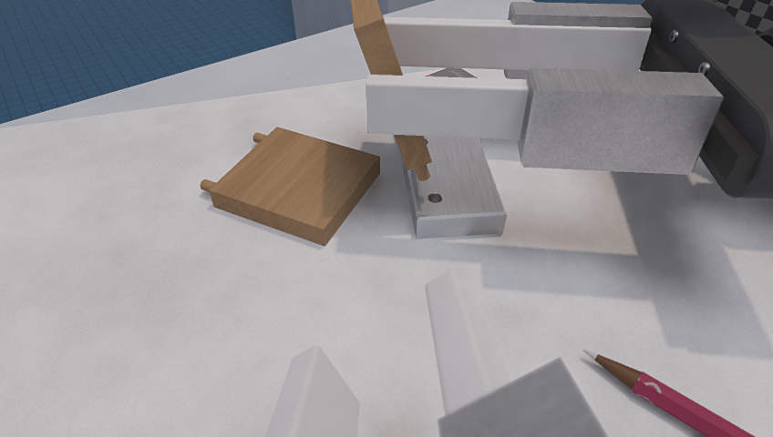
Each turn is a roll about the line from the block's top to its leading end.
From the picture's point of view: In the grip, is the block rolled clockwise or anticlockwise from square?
Anticlockwise

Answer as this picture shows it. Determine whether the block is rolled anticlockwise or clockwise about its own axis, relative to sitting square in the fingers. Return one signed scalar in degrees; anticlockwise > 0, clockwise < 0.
11

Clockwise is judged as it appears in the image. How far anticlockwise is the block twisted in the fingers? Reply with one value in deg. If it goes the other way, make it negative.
11
